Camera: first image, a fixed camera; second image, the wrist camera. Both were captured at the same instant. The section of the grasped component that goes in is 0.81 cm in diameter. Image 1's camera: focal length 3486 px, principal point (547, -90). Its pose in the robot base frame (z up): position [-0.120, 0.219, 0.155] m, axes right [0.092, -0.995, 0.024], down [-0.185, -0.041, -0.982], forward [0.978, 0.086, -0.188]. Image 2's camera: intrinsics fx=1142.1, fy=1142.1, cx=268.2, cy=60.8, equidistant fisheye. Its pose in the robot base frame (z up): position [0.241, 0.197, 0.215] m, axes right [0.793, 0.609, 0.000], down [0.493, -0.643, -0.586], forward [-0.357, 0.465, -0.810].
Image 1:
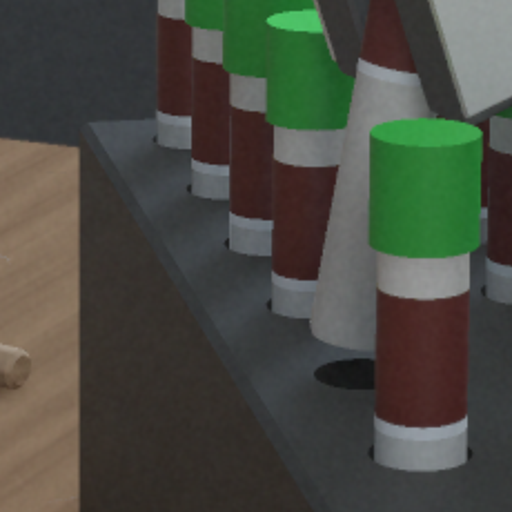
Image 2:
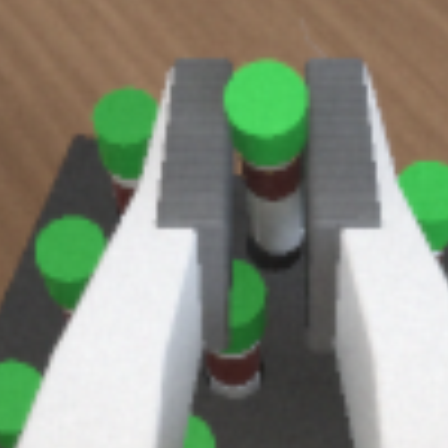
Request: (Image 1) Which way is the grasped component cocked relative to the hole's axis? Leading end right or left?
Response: Left
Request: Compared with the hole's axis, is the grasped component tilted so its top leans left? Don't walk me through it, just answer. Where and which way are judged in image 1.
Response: No
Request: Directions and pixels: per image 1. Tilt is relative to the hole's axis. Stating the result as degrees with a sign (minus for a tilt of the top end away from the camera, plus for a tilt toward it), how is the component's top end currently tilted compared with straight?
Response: -3.1°
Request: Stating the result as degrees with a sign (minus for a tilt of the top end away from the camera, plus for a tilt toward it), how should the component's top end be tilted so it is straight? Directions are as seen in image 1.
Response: +3.1°
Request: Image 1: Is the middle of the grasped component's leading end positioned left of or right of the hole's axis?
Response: Left
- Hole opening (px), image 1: (362, 374)
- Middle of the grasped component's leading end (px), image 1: (350, 338)
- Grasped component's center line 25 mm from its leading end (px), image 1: (399, 80)
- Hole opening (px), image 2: (274, 246)
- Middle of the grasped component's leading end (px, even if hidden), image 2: (278, 230)
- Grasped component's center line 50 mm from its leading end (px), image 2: (266, 104)
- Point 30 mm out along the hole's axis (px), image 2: (275, 149)
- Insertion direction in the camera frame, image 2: [0.00, 0.59, 0.81]
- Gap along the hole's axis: 3 mm
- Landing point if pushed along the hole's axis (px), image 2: (278, 240)
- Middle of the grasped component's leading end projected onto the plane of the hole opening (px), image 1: (349, 373)
